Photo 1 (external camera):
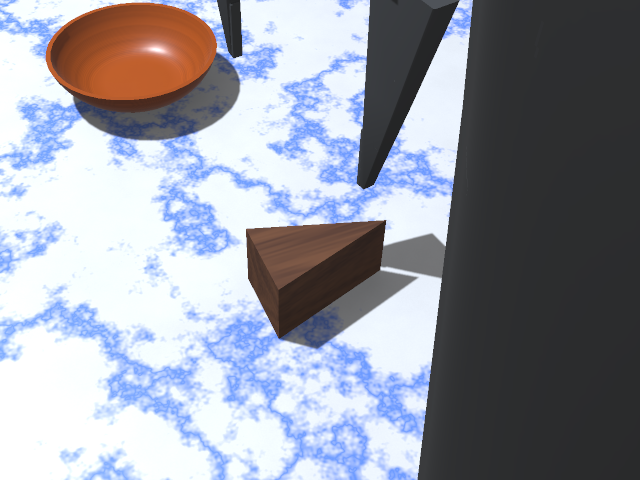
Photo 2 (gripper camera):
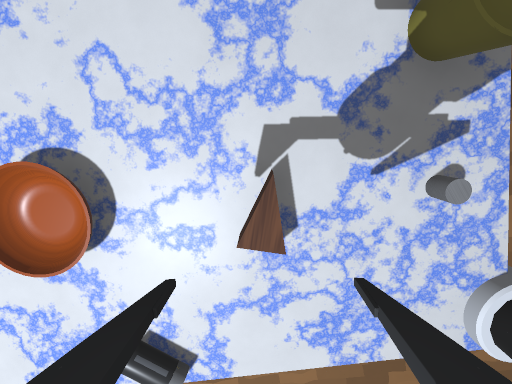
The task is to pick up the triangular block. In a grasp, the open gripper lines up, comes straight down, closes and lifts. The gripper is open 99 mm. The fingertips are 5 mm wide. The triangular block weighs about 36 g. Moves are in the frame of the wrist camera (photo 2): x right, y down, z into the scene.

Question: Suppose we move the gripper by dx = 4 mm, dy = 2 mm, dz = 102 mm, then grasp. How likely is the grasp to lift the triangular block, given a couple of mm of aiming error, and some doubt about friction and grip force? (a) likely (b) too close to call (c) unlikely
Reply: b

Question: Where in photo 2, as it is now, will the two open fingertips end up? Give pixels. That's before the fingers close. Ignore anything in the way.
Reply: (212, 247) and (318, 246)

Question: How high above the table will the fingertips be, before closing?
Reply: 23 mm
